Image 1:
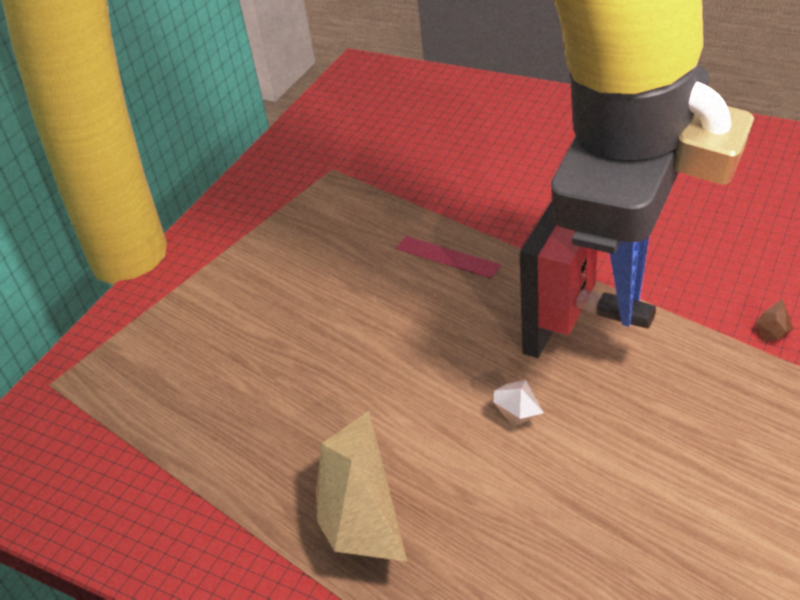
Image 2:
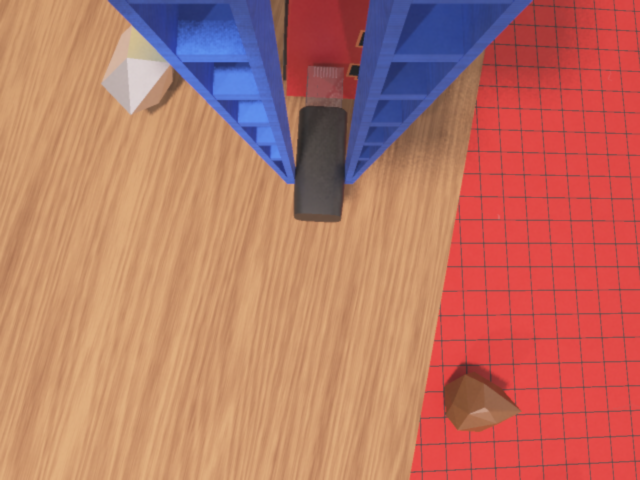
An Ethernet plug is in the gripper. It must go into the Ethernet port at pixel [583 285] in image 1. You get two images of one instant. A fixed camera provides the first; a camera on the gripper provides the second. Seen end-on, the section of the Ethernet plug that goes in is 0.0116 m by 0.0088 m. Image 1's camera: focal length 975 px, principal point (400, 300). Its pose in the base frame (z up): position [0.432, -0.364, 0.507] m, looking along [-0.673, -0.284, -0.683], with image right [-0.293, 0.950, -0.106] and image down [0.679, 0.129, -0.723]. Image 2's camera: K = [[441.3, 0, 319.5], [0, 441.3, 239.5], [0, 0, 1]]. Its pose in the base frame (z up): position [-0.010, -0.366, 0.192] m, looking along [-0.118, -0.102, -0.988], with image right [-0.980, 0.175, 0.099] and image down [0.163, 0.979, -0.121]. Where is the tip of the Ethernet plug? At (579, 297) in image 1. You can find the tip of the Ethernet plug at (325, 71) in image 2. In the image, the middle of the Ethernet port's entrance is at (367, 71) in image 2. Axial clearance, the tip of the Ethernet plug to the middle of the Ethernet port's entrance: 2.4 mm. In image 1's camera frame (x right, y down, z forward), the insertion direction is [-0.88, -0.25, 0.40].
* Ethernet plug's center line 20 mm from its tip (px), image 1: (607, 305)
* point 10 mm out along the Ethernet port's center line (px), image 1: (597, 289)
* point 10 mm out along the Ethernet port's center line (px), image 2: (368, 99)
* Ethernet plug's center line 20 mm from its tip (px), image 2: (322, 128)
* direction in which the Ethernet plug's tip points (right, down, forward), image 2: [0.05, -0.98, 0.17]
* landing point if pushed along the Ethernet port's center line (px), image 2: (325, 64)
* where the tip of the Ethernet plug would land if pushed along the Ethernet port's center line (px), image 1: (575, 297)

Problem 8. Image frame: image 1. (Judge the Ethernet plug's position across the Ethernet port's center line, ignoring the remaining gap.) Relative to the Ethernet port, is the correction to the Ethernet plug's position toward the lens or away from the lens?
Away from the lens

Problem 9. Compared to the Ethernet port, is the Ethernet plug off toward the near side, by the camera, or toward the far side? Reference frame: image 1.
Toward the near side, 12.3 mm.

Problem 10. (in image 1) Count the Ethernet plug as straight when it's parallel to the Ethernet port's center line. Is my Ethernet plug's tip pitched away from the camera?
Yes.

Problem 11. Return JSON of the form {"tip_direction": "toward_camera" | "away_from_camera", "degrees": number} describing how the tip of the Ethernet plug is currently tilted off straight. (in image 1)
{"tip_direction": "away_from_camera", "degrees": 4}

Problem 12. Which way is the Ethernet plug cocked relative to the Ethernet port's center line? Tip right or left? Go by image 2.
right
